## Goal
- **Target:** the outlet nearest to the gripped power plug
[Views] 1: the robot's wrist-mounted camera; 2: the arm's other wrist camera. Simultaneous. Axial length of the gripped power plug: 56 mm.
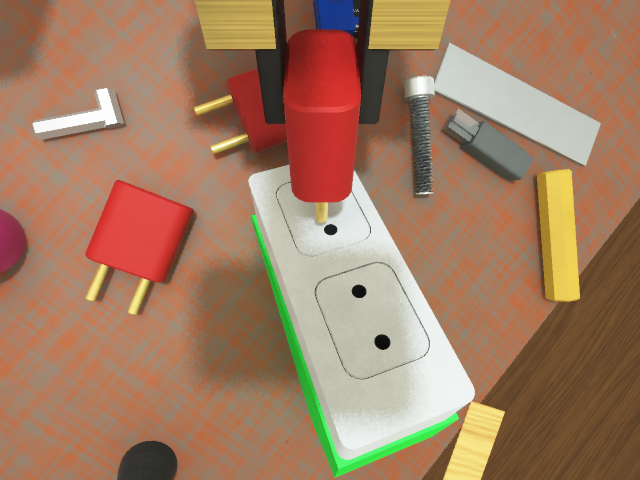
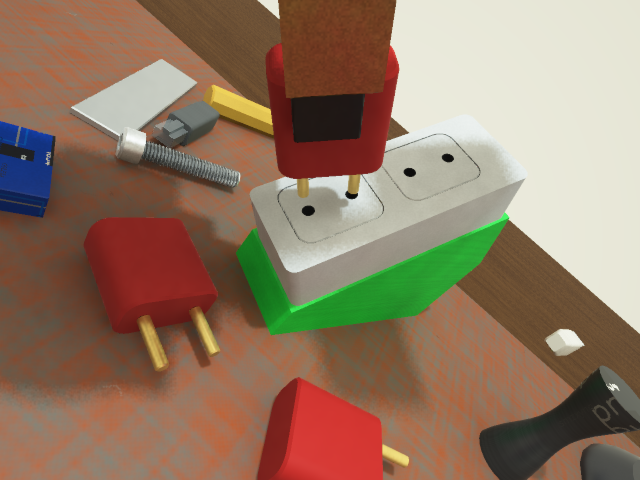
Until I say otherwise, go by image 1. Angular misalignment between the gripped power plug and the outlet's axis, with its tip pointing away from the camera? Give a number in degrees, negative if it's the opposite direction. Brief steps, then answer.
If it were straight, the gripped power plug would be seen about 39° from end-on
It's seen about 39° from end-on
Its tail end leans 39 - 39 = 0°
Answer: 0

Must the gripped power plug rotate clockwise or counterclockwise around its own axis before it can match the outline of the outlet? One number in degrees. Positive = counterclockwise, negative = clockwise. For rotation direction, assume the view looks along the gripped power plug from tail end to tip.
+20
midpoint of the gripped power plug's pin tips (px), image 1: (321, 198)
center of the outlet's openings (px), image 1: (322, 210)
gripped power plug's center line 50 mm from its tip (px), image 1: (321, 83)
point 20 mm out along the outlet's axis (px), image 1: (322, 175)
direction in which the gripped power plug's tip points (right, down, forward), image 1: [0.00, 0.55, 0.84]
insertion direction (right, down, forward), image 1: [0.00, 0.55, 0.84]
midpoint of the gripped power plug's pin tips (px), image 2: (328, 192)
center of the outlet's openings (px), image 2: (330, 202)
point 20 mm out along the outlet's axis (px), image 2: (331, 167)
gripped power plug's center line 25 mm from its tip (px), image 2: (329, 143)
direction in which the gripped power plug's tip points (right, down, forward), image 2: [0.00, 0.55, 0.84]
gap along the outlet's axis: 6.5 mm
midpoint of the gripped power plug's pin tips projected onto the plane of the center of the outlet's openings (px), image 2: (328, 203)
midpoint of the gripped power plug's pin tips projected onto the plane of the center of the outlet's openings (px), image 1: (321, 208)

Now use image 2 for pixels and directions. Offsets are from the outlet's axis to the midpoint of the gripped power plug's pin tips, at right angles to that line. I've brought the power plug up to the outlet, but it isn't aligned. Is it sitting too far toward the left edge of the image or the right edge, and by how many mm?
The left edge, 0.9 mm
